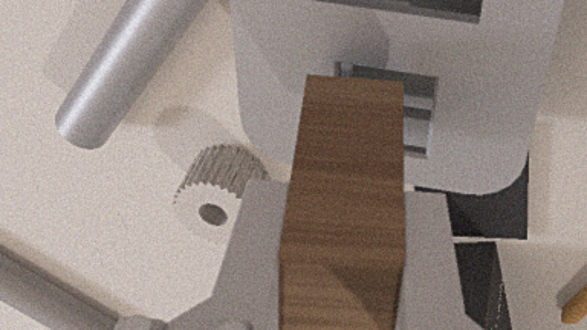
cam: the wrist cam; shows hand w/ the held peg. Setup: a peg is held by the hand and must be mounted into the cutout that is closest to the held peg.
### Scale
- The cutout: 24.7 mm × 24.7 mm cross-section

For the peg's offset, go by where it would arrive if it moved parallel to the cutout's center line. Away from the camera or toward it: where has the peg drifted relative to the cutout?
Toward it
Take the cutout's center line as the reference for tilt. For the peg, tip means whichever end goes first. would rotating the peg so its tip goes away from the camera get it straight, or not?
no
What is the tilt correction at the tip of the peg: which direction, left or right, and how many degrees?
Right, 9°
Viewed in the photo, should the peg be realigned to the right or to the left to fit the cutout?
Right
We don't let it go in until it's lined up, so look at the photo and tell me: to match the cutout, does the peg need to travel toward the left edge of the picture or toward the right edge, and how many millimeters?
Toward the right edge, 7 mm
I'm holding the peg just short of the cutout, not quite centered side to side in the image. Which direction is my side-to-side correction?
Rightward.
